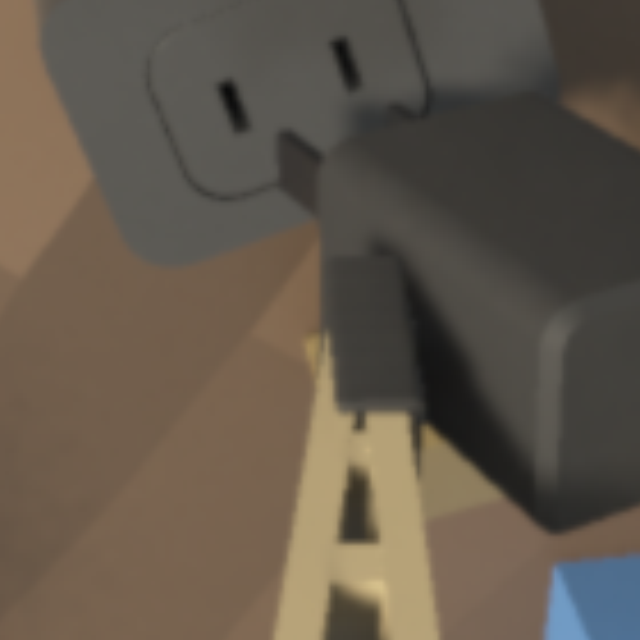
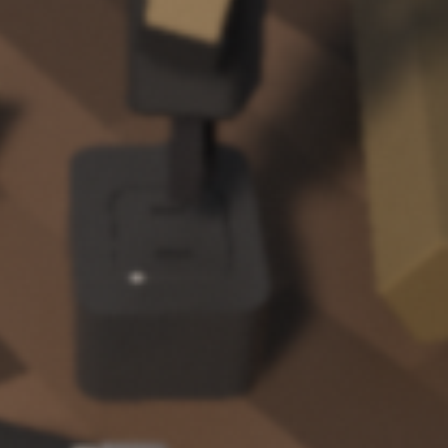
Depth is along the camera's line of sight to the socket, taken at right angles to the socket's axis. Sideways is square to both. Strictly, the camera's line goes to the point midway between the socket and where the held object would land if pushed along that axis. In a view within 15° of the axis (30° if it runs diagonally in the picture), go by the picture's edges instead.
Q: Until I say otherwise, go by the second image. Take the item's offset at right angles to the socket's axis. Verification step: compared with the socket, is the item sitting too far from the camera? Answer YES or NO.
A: YES

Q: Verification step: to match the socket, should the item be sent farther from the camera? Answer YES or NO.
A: NO

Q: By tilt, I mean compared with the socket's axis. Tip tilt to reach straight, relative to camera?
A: 19° away from the camera.

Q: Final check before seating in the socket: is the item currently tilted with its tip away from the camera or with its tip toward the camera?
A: It is tilted with its tip 19° toward the camera.

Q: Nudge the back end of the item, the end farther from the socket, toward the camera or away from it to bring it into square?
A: Toward the camera

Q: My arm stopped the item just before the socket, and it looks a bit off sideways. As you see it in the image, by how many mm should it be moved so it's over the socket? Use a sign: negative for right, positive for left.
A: +4 mm

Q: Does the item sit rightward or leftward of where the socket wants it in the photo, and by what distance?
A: Rightward, 4 mm

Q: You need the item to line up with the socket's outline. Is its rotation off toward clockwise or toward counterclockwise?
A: It's off toward clockwise.

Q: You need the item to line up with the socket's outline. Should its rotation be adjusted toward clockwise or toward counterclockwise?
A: It should be adjusted toward counterclockwise.

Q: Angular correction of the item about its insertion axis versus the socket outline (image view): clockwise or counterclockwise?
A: counterclockwise
